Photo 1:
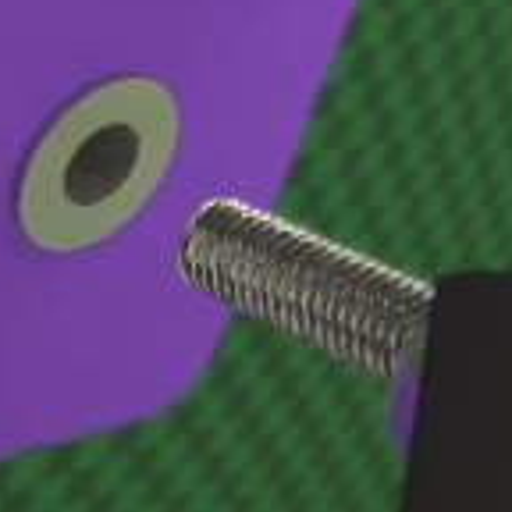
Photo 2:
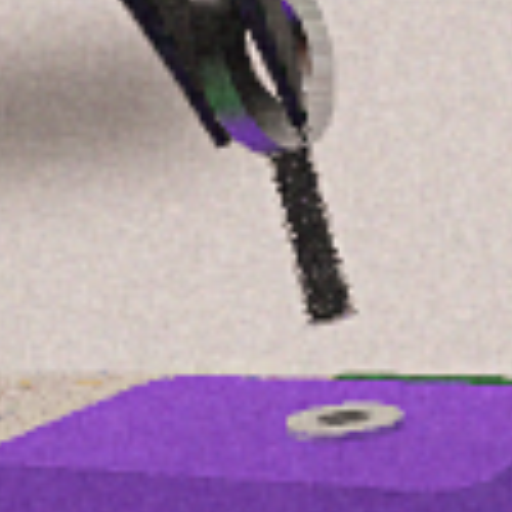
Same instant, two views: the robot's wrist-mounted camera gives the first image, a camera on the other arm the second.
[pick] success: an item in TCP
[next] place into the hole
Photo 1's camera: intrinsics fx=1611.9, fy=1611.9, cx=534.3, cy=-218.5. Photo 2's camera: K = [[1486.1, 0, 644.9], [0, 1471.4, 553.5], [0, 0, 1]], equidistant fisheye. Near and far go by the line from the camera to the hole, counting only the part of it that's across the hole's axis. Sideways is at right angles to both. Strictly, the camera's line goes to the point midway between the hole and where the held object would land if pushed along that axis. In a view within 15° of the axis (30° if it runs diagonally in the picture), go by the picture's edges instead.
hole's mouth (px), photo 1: [102, 164]
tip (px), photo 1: [208, 240]
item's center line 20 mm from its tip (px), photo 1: [388, 324]
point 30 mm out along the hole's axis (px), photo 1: [335, 346]
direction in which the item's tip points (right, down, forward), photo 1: [-0.81, -0.17, 0.56]
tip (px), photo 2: [331, 320]
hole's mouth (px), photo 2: [344, 417]
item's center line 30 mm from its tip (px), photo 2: [281, 117]
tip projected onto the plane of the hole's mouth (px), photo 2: [339, 417]
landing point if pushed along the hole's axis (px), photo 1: [102, 158]
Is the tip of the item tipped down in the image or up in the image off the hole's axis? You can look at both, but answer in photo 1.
down
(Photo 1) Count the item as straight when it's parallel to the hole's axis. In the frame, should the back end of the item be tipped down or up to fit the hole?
down
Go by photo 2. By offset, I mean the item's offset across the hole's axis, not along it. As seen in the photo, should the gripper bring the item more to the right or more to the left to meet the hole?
It should bring it more to the right.
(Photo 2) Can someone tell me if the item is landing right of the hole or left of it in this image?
It's landing left of it.
